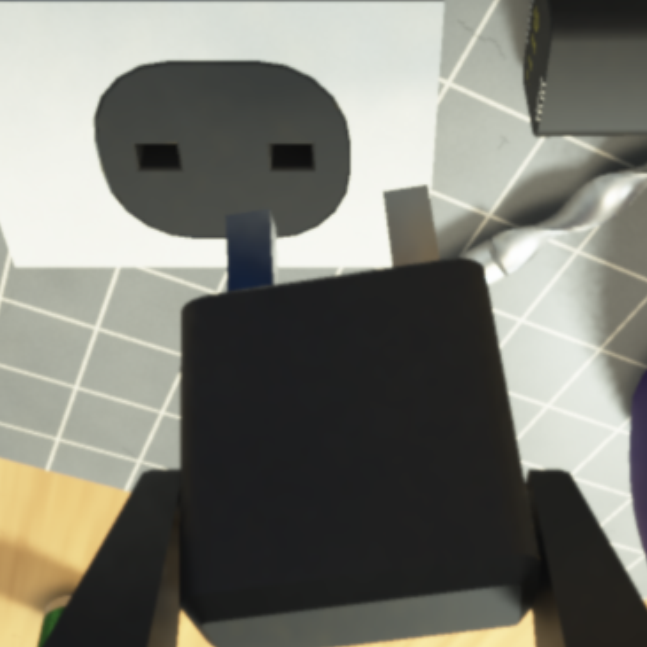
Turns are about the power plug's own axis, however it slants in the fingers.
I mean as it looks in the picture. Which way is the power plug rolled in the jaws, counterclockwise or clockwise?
Counterclockwise
